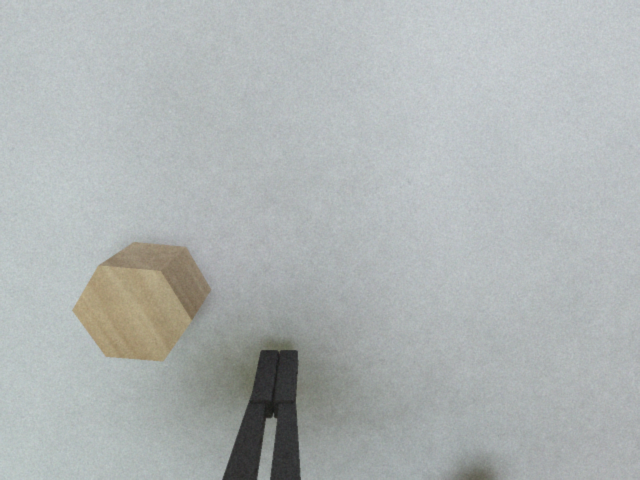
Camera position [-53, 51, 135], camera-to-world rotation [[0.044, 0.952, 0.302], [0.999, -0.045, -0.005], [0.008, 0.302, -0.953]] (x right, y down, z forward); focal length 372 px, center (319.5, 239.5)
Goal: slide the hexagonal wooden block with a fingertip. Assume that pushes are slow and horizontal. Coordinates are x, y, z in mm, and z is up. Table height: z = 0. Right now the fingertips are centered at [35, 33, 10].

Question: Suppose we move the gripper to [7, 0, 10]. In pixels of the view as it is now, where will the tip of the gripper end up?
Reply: [187, 296]

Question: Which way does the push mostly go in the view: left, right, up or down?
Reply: left

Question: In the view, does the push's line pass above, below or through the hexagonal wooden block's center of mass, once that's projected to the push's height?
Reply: Above it

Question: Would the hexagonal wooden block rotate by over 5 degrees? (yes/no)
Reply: yes

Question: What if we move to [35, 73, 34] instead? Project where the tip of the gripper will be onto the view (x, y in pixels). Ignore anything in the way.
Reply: [393, 396]

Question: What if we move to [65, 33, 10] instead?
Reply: [285, 420]

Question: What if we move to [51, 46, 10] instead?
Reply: [315, 390]
